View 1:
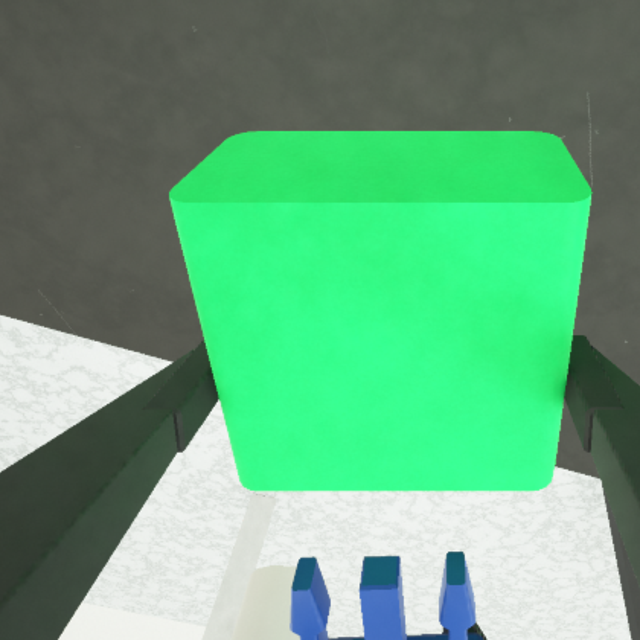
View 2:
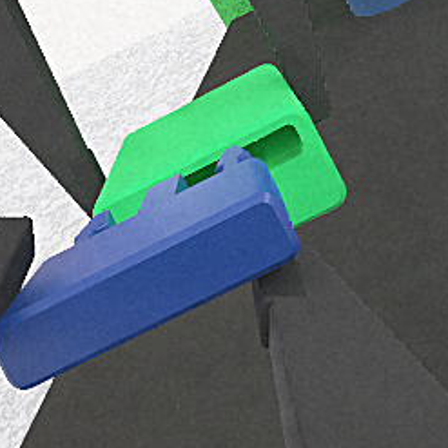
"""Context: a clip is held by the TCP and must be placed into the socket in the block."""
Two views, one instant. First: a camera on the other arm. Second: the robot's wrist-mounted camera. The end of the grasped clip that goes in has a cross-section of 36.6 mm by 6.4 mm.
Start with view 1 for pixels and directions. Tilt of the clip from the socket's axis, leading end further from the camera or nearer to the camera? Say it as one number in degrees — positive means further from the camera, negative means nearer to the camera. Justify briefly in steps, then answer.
Leading end at (380, 570)
10 mm back along its center line: (383, 606)
If it were straight, that would be at (382, 599)
The difference has a component of 7.3 px nearer to the camera
At about 5.73 px/mm, that's 7.3 / 5.73 = 1.3 mm
Its back end leans asin(1.3 / 10) = 7° that way, so its leading end points further from the camera
Answer: 7

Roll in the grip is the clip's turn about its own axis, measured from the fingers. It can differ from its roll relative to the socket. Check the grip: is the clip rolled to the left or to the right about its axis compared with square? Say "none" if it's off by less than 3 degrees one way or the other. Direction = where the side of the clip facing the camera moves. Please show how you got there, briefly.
Across its leading end, its midline runs from (294, 573) to (465, 567)
Square in the fingers, that would run from (293, 614) to (455, 532)
So it's rolled about 26° to the left
Answer: Left

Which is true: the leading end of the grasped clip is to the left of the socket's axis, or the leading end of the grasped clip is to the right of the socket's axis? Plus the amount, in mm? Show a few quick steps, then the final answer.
Leading end at (380, 570), socket at (427, 457)
Gap along the axis ≈ 20.9 mm
Pushed straight in, it lands at (374, 500)
Its miss has a component of 55.3 px to the left
Scale that way ≈ 5.48 px/mm
Offset = 55.3 / 5.48 = 10.1 mm
Answer: Left, 10.1 mm

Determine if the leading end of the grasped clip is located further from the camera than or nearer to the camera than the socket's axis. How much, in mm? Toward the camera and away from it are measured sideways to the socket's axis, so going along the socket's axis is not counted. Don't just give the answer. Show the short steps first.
View 1: leading end at (380, 570), socket at (427, 457)
View 2: leading end at (172, 194), socket at (227, 173)
Let g be the gap along the axis, d the offset away from view 1's camera, and s the offset to the right in view 1
s ≈ -10.1 mm
In view 1 it looks 18.9 mm out along the axis: 0.6 g - 0.79 d - 0.06 s = 18.9
In view 2 it looks 2.9 mm out along the axis: 0.34 g + 0.91 d - 0.24 s = 2.9
Solving: g = 20.9 mm, d = -7.3 mm
Answer: Nearer, 7.3 mm
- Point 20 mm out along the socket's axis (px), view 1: (428, 523)
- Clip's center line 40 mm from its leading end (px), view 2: (149, 268)
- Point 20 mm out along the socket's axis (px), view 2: (231, 206)
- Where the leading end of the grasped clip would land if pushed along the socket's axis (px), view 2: (176, 161)

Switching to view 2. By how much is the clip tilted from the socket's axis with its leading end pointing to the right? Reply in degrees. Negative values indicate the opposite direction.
2

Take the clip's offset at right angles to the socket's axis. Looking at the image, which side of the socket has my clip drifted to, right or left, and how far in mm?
Left, 12.0 mm

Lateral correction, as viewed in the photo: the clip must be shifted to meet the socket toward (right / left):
Right
